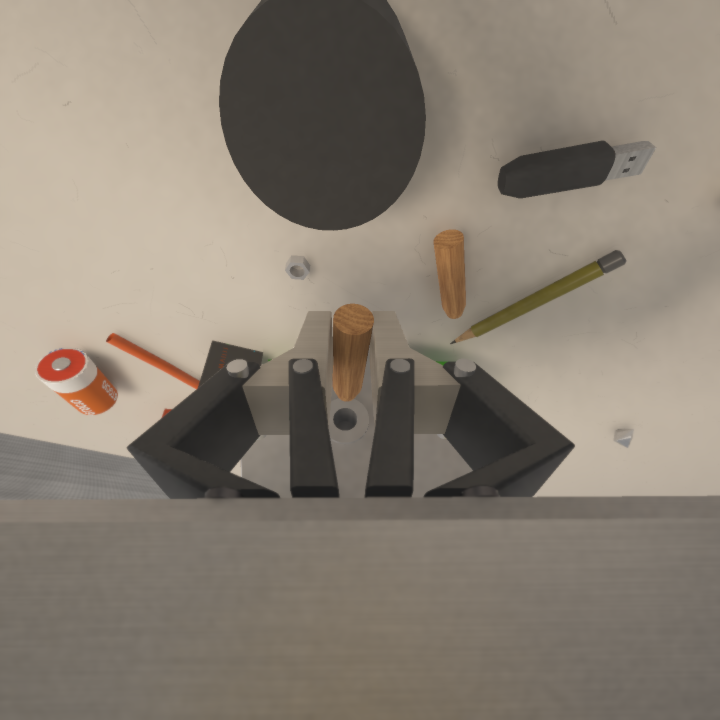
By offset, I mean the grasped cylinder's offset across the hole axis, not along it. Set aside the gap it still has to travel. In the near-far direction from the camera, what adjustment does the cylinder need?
Move it farther from the camera.

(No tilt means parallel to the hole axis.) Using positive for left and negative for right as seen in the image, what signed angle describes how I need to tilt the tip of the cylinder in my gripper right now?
-2°
